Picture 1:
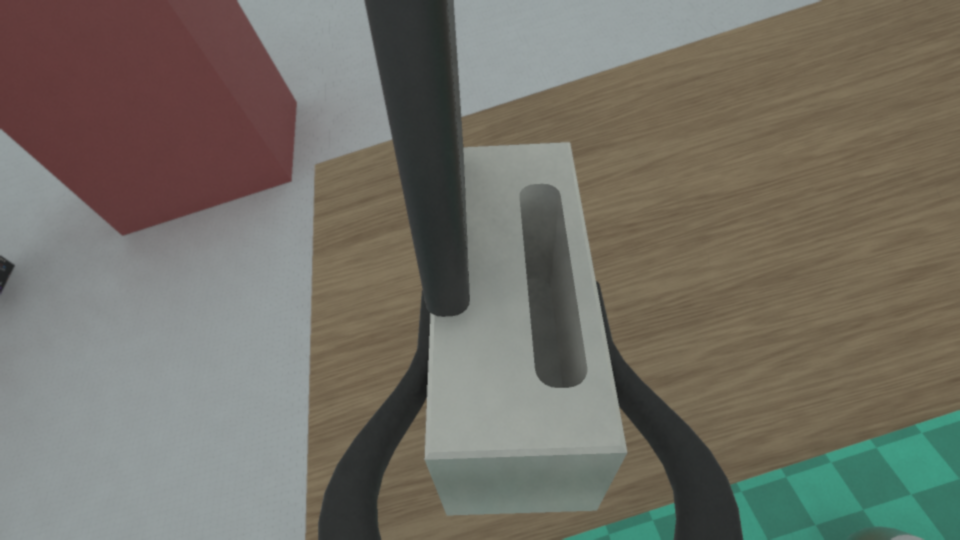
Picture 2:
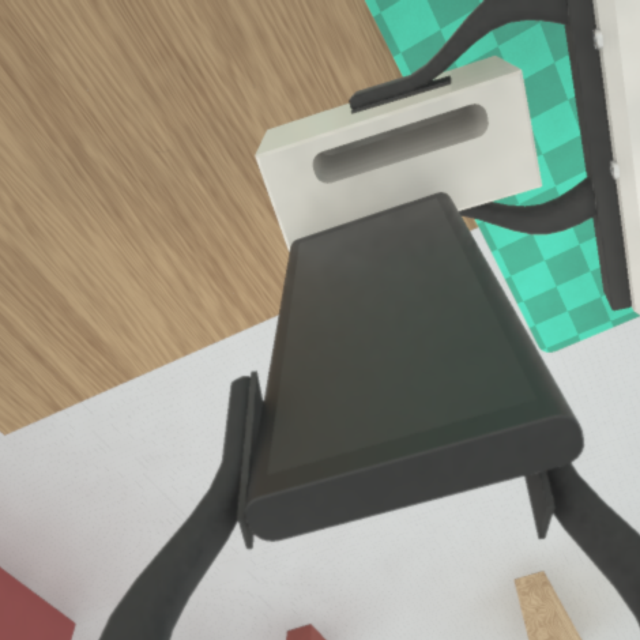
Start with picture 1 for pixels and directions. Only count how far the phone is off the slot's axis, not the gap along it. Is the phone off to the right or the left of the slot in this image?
The left
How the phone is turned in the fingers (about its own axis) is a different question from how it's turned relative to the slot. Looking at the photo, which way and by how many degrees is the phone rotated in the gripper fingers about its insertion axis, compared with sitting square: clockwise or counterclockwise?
counterclockwise, 15°
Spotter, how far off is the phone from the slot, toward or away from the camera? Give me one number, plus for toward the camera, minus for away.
-13.3 mm
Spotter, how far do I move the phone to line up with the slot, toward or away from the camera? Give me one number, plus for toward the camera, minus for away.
+13.3 mm
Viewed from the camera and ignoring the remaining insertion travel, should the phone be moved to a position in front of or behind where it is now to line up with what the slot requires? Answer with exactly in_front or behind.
in_front
